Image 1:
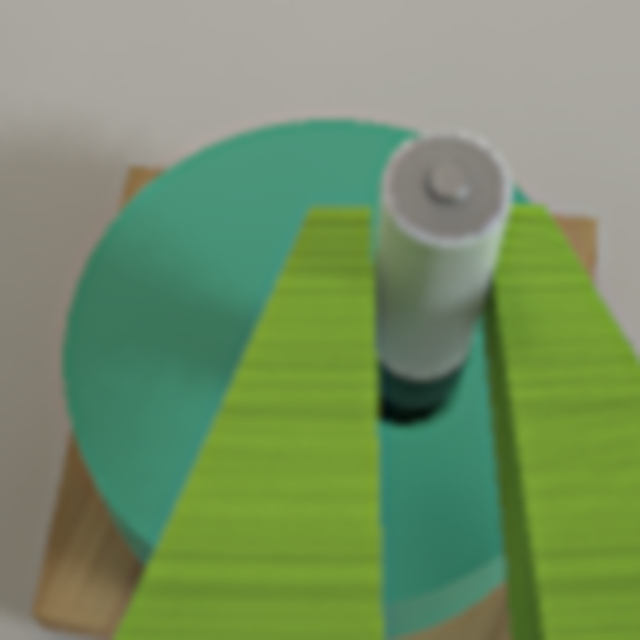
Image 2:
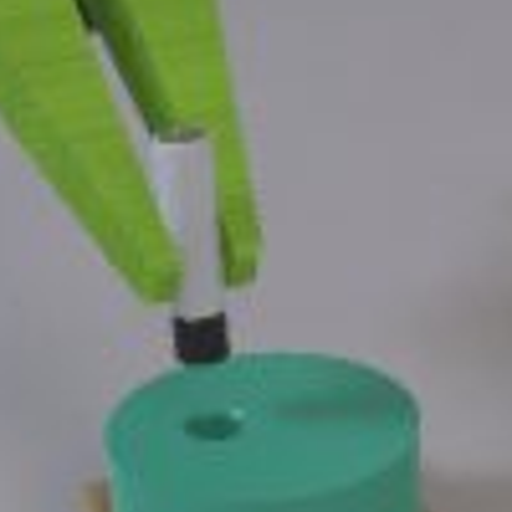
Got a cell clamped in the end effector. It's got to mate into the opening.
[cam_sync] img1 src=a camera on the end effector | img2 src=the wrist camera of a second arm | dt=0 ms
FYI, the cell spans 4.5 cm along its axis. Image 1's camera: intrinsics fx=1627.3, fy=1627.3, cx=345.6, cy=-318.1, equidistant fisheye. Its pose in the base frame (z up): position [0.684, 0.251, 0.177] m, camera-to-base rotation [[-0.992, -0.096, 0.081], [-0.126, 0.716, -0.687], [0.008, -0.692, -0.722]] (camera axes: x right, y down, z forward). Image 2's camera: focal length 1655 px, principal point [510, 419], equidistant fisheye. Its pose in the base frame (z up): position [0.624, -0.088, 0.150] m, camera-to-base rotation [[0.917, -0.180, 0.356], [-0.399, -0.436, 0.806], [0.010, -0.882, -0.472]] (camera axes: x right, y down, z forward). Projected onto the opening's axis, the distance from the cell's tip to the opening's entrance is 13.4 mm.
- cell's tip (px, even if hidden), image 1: [414, 362]
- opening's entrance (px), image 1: [402, 377]
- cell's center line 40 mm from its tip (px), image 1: [443, 206]
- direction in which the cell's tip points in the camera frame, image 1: [-0.02, 0.68, 0.73]
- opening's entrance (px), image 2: [216, 423]
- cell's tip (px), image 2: [202, 355]
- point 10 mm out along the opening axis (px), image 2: [212, 377]
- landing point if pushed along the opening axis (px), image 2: [208, 418]
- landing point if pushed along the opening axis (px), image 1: [409, 402]

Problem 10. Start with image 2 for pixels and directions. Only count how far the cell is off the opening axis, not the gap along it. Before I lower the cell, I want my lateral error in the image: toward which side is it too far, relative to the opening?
The left.

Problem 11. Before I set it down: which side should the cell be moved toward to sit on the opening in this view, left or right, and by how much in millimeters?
Right, 1.6 millimeters

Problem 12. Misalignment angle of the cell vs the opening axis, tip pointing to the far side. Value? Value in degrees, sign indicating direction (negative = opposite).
0

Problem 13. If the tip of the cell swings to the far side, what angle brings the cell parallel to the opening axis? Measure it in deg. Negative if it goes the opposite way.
0

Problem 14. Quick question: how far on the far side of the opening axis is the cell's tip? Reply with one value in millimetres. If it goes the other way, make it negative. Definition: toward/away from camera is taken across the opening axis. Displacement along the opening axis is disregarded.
+2.6

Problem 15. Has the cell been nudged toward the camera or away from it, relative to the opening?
Away from it
